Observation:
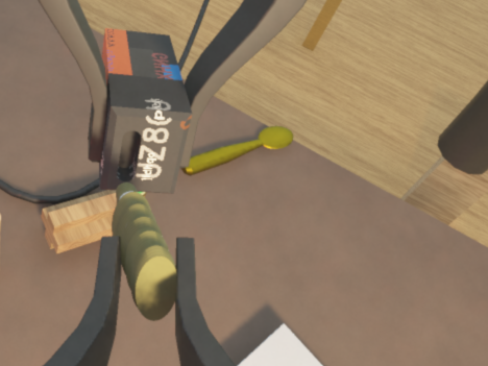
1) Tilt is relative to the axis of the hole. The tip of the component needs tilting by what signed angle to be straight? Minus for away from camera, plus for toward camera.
+2°

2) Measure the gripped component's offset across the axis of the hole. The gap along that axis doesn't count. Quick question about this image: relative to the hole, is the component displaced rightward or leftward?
It's displaced leftward.

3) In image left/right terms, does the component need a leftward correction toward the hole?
No

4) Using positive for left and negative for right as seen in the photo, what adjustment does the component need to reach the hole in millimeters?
-2.1 mm

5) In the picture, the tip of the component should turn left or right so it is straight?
right

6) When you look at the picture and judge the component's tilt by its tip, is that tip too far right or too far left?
The tip is too far left.

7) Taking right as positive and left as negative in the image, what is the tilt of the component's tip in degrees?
-10°

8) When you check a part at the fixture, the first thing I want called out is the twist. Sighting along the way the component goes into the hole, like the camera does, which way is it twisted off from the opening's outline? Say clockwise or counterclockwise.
counterclockwise

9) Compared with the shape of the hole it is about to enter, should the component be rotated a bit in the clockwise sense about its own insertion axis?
Yes

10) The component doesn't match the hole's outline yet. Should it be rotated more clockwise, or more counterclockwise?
It should be rotated more clockwise.
